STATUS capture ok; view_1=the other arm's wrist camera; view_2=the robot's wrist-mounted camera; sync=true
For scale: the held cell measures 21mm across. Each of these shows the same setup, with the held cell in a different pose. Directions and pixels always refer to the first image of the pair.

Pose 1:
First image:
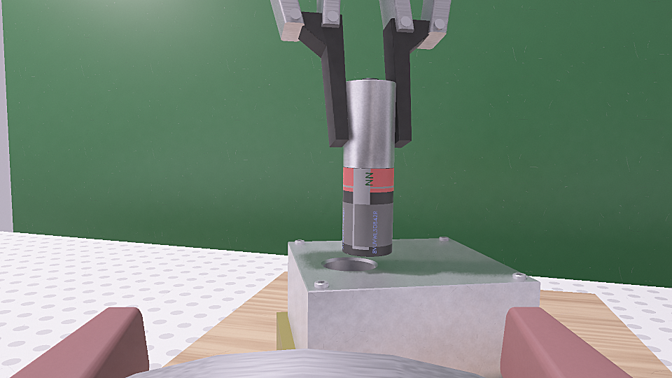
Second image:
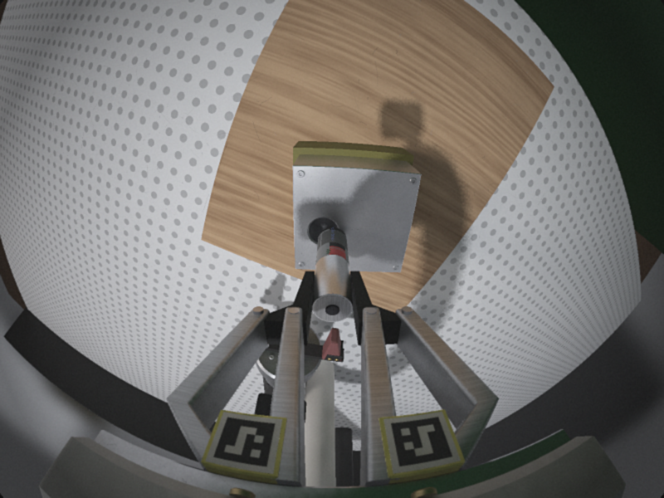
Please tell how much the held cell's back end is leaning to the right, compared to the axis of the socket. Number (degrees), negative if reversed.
0
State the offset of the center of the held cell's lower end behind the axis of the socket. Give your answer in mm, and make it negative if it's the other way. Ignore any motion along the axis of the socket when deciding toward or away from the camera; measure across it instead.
-1.4
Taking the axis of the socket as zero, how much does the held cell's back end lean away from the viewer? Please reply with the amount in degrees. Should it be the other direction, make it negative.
0
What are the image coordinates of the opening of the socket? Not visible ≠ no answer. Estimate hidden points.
(349, 263)

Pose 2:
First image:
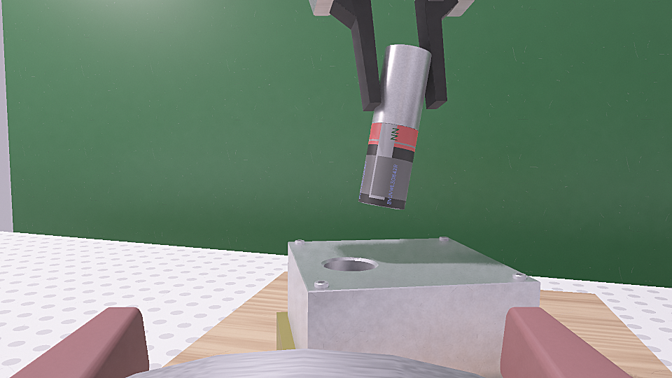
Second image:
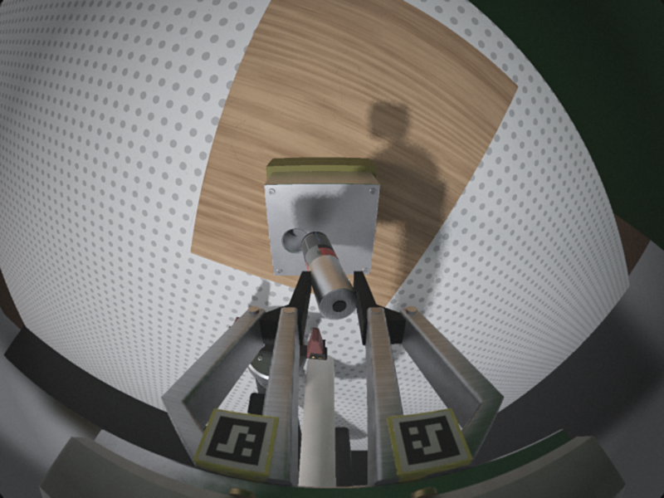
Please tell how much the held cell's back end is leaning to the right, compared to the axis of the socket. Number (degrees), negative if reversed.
9
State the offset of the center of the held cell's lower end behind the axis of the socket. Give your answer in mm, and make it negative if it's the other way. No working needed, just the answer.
14.1
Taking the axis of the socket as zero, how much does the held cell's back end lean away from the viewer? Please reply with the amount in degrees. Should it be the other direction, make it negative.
6
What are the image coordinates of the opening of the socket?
(349, 263)

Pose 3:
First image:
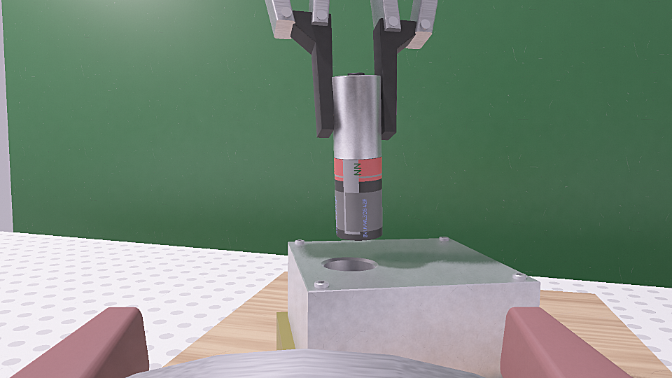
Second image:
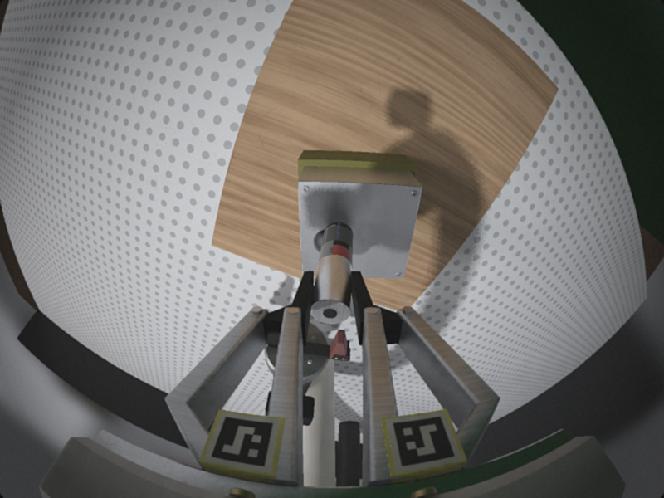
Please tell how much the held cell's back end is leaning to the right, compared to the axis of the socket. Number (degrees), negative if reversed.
-2
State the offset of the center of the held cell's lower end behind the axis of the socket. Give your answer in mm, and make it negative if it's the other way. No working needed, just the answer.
14.7
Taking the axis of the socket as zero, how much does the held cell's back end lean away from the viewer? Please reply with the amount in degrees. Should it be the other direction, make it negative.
-5
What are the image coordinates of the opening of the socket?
(349, 263)

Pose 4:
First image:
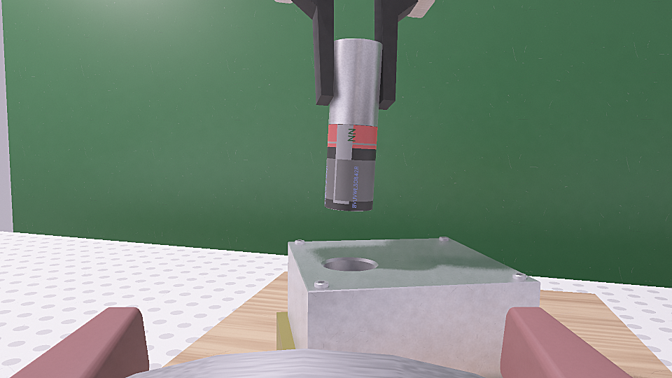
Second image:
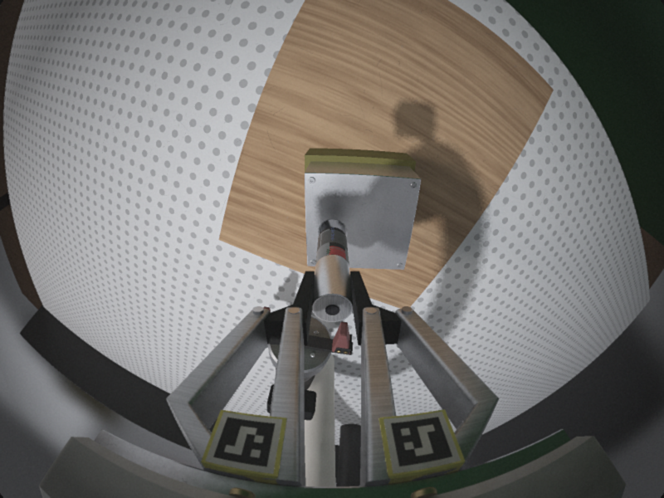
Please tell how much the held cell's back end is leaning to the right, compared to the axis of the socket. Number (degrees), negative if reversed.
2
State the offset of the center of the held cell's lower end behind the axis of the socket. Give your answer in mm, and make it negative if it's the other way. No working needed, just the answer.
6.3
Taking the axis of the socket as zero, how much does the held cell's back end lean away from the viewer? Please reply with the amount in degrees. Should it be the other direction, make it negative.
0
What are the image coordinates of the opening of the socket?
(349, 263)

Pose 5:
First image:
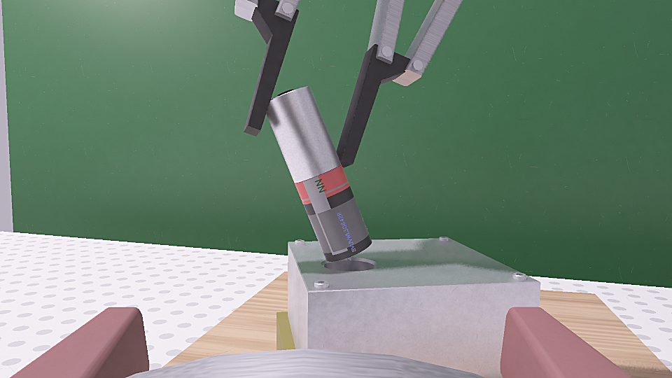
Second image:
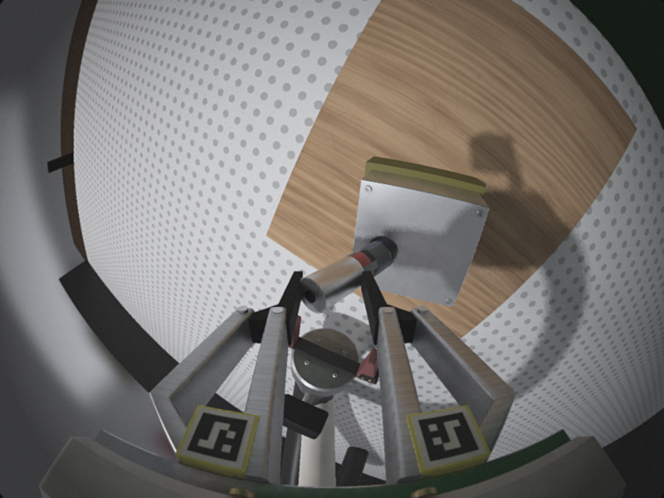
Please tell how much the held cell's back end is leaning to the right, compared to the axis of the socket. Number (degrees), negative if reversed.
-22
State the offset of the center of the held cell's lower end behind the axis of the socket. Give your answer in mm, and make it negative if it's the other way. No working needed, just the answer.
0.0
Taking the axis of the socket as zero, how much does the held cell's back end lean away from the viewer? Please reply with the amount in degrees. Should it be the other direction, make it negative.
-2
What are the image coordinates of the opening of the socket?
(349, 263)

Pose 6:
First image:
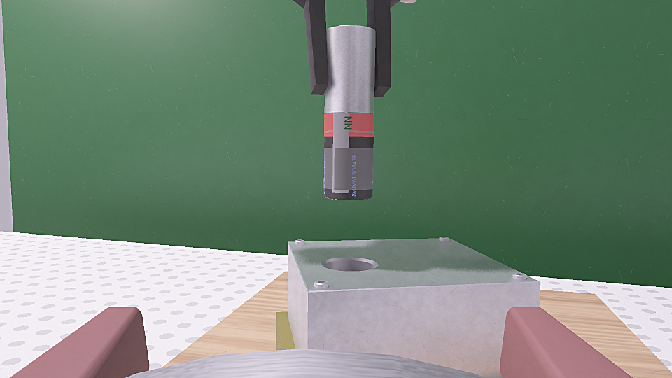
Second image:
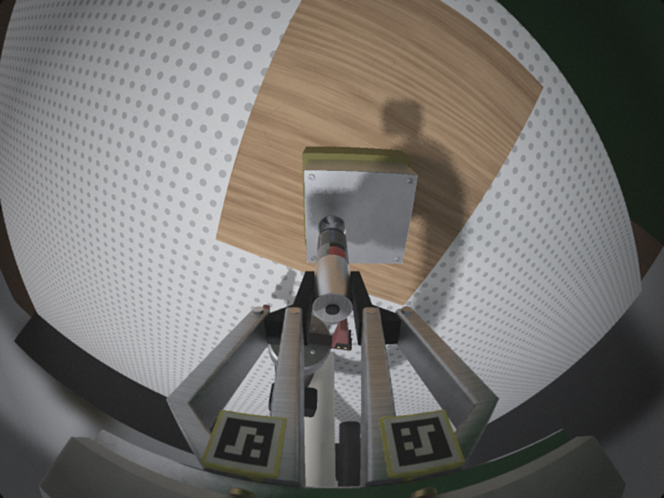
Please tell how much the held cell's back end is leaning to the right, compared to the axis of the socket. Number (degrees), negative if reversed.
0
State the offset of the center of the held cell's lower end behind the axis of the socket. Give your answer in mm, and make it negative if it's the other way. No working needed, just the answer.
4.7
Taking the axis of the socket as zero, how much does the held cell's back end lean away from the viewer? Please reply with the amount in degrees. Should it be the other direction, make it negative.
1
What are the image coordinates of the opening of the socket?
(349, 263)
